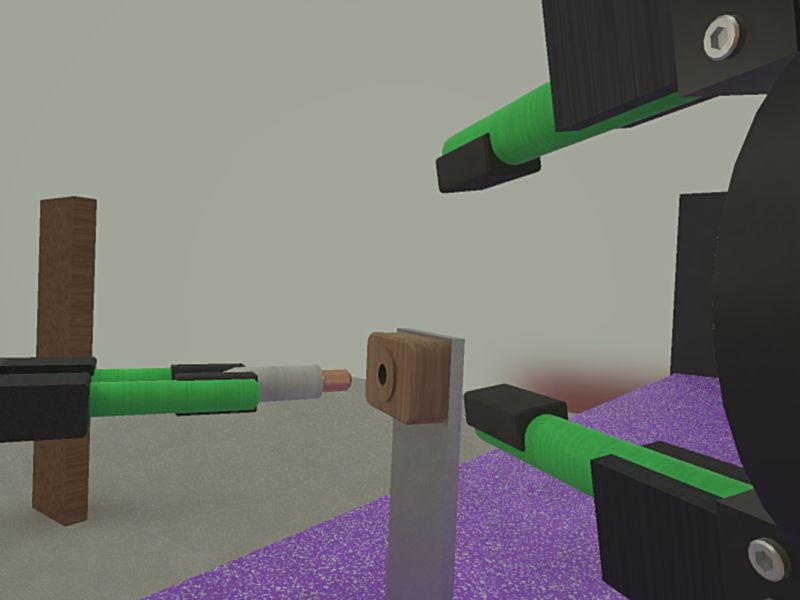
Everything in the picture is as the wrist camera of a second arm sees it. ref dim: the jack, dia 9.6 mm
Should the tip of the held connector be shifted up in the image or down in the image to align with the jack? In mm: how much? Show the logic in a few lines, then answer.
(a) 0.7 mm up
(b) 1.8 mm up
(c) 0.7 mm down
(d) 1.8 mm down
Tip at [348, 379], jack at [382, 374]
Gap along the axis ≈ 16.3 mm
Pushed straight in, it lands at [384, 378]
Its miss has a component of 4.2 px down in the image
Scale that way ≈ 2.32 px/mm
Offset = 4.2 / 2.32 = 1.8 mm
Answer: b
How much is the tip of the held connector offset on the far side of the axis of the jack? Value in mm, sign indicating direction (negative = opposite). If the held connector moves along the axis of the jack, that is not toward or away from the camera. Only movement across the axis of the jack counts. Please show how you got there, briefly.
Tip at [348, 379], jack at [382, 374]
Gap along the axis ≈ 16.3 mm
Pushed straight in, it lands at [384, 378]
Its miss has a component of 1.6 px towards the camera
Scale that way ≈ 0.91 px/mm
Offset = 1.6 / 0.91 = 1.8 mm
Answer: -1.8
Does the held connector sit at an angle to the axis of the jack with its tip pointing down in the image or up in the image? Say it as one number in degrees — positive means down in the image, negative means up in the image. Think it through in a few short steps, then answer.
Tip at [348, 379]
30 mm back along its center line: [279, 383]
If it were straight, that would be at [277, 382]
The difference has a component of 1.4 px down in the image
At about 2.54 px/mm, that's 1.4 / 2.54 = 0.6 mm
Its rear end leans asin(0.6 / 30) = 1° that way, so its tip points up in the image
Answer: -1
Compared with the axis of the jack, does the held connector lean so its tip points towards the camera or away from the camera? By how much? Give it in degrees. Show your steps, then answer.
Tip at [348, 379]
30 mm back along its center line: [279, 383]
If it were straight, that would be at [277, 382]
The difference has a component of 1.2 px towards the camera
At about 0.6 px/mm, that's 1.2 / 0.6 = 2.0 mm
Its rear end leans asin(2.0 / 30) = 4° that way, so its tip points away from the camera
Answer: Away, 4°
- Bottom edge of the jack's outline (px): [382, 385]
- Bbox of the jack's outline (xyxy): [378, 363, 386, 385]
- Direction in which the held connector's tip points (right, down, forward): [0.87, 0.02, 0.48]
